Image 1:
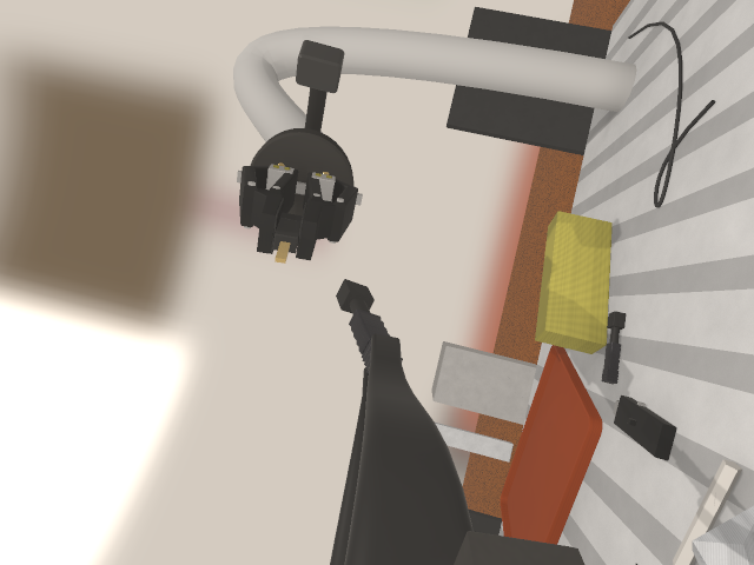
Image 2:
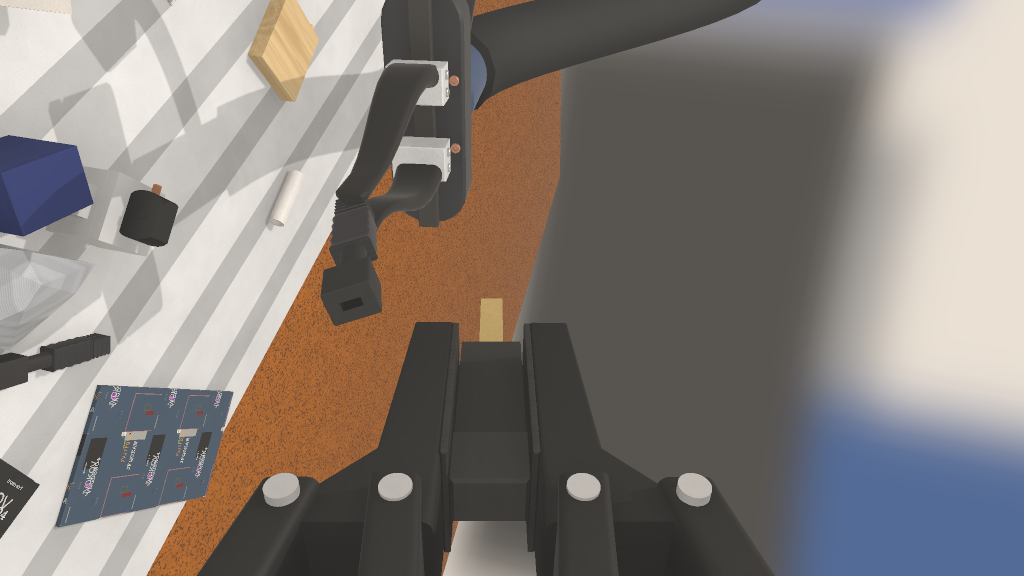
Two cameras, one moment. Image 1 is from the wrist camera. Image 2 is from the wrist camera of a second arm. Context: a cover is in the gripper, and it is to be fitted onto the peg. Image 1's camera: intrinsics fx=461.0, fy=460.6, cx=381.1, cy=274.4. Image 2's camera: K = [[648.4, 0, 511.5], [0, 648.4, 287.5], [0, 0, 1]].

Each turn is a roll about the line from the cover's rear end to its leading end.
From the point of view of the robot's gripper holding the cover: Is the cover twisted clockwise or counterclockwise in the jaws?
clockwise
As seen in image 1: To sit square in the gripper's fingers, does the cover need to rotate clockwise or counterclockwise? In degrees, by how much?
counterclockwise, 15°
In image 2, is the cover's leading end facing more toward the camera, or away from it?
toward
